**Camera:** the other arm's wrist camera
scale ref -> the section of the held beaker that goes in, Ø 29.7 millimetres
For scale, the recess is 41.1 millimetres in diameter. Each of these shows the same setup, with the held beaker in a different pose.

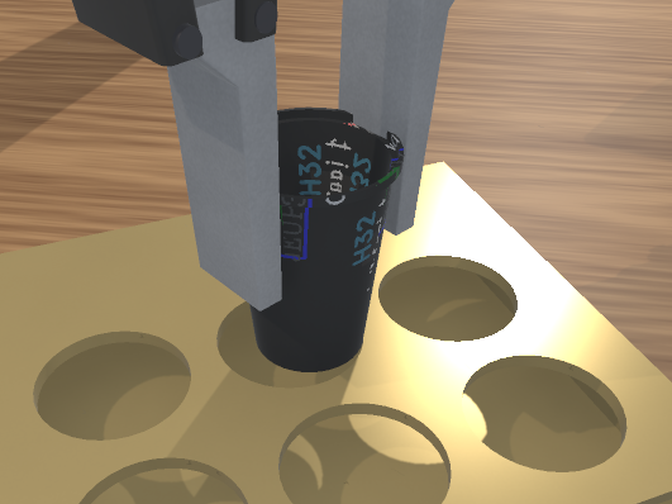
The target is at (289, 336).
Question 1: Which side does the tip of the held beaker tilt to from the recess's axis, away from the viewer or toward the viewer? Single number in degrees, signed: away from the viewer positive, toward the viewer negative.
0
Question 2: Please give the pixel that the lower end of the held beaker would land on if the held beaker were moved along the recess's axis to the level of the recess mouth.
(309, 340)

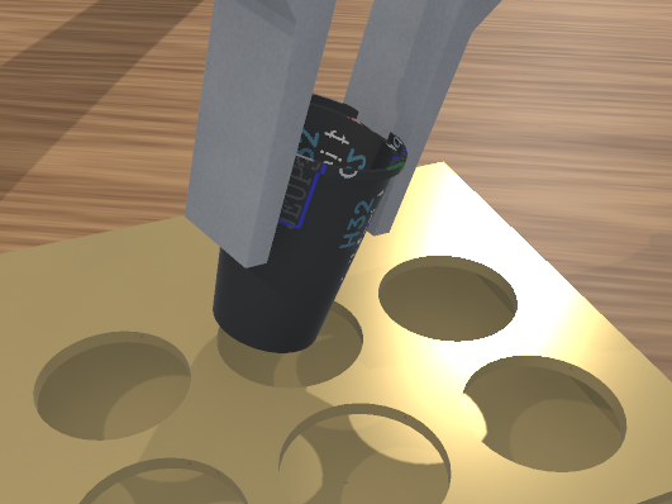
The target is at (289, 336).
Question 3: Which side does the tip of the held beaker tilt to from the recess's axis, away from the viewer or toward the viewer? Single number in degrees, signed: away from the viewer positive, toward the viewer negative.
-5
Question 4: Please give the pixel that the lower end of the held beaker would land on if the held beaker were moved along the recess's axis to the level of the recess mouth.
(266, 334)

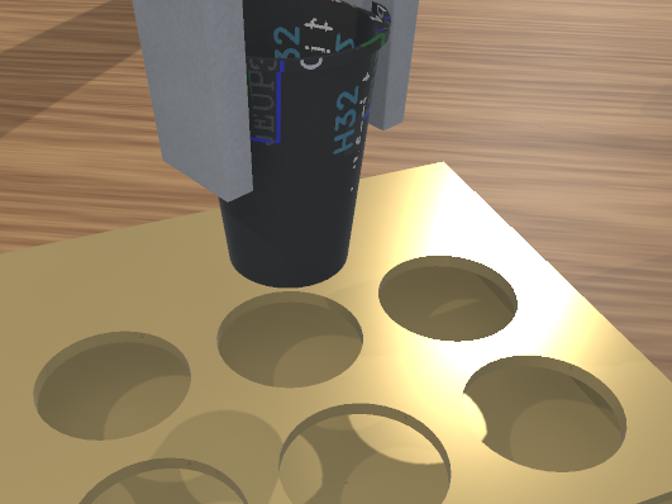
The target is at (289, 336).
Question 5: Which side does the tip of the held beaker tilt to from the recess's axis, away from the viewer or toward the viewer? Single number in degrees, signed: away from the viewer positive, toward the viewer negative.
0
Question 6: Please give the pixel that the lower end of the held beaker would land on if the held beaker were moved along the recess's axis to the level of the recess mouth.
(289, 336)

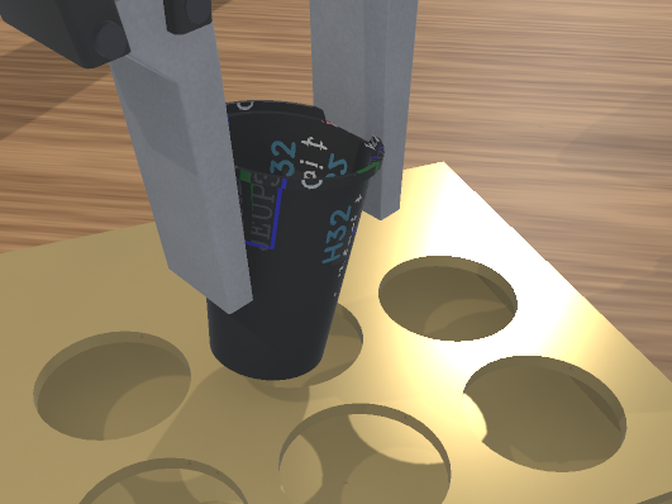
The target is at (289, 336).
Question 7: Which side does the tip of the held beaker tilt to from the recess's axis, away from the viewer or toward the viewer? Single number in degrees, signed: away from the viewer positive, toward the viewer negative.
-5
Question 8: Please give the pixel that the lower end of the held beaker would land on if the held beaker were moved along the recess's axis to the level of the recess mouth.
(268, 367)

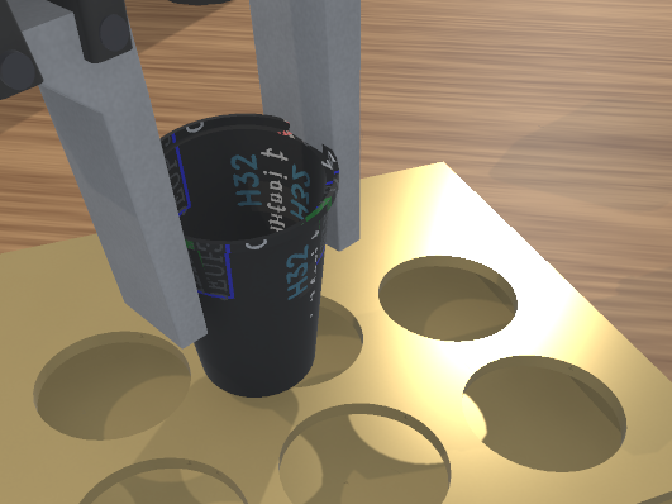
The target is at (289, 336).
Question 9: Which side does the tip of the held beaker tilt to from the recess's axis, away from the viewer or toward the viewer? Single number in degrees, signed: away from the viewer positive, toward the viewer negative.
+7
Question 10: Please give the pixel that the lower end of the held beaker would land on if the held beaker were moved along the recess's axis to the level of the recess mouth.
(259, 372)

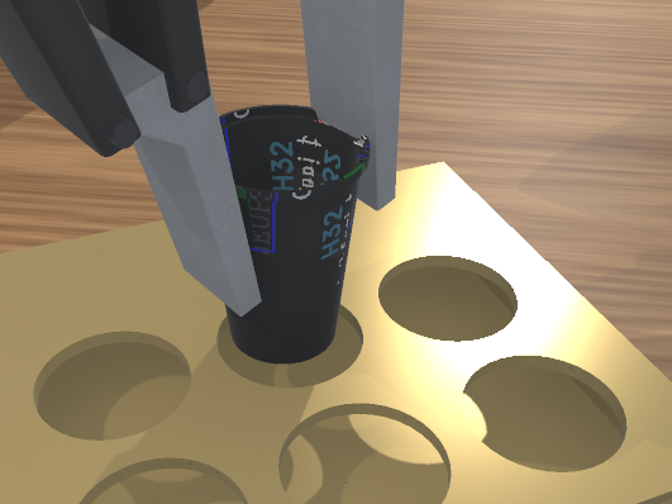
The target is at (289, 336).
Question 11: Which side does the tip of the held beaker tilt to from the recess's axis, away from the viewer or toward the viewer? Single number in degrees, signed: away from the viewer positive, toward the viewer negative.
0
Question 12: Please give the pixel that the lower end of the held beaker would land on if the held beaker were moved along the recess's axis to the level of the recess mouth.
(283, 329)

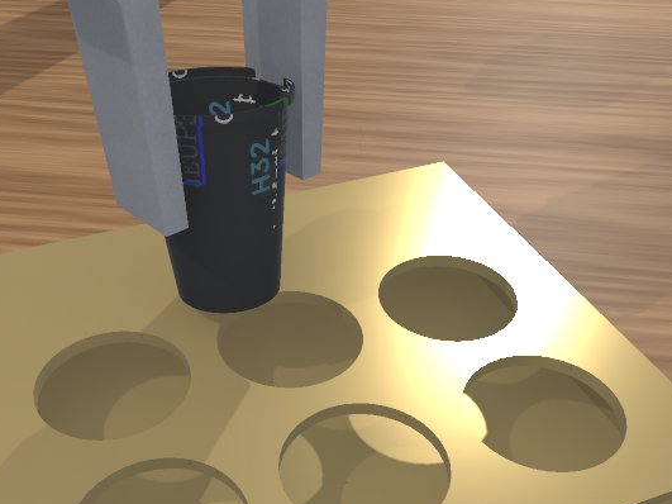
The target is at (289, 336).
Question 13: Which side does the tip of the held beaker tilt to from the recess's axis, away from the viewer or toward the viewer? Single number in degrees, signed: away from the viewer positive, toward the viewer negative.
-8
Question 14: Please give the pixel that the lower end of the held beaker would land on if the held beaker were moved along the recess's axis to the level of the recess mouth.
(230, 297)

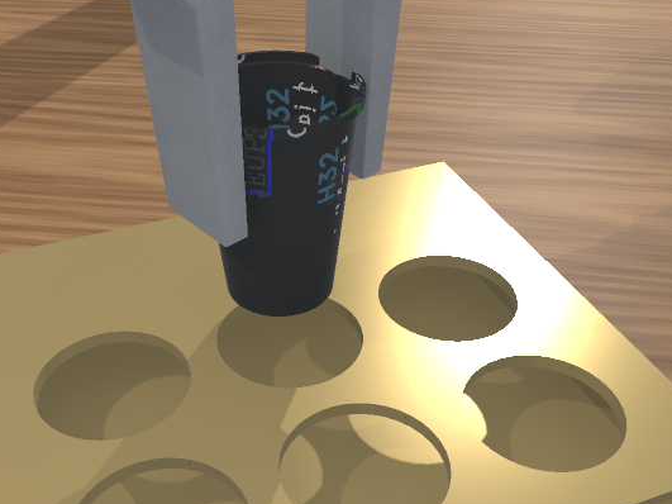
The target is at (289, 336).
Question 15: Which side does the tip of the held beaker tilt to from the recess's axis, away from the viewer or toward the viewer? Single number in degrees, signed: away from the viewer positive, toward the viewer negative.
0
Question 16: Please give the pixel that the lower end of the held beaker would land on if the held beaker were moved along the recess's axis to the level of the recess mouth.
(281, 309)
